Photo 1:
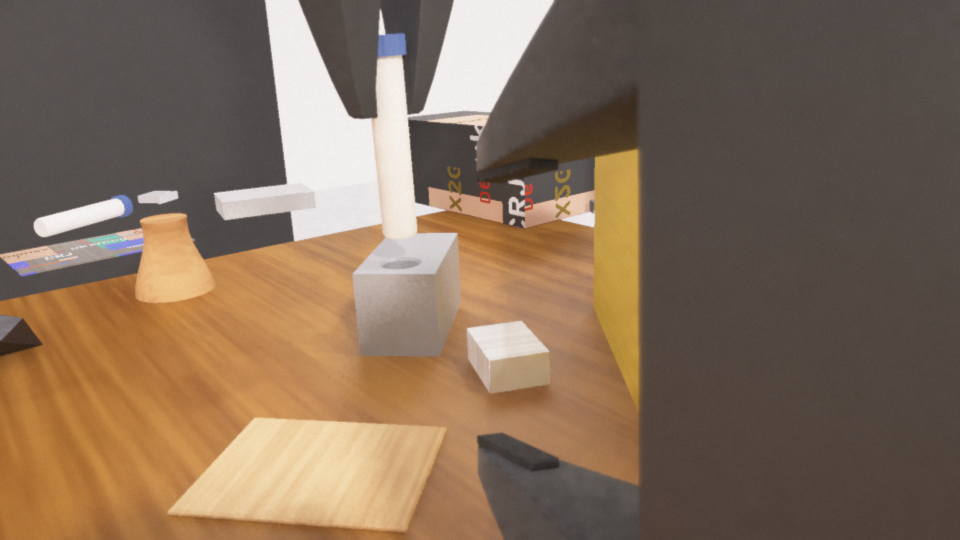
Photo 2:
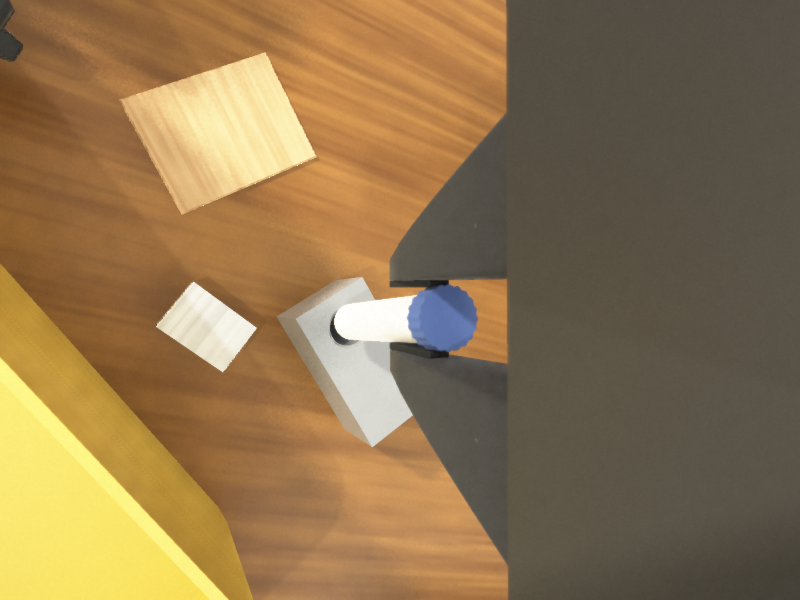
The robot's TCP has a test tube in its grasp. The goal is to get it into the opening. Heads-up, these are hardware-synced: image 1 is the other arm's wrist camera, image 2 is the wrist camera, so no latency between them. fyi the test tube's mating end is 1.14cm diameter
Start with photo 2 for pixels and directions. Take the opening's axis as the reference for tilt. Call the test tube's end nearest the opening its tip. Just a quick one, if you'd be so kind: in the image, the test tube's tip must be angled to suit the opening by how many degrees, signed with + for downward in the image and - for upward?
-2°
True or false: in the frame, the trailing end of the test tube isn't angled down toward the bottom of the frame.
True
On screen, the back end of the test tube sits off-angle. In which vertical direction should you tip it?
Down
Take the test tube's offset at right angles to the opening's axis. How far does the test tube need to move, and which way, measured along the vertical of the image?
1.9 mm toward the bottom
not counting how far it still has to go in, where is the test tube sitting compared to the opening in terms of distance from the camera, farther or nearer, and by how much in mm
nearer, 3.5 mm
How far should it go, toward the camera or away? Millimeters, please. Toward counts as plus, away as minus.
-3.5 mm
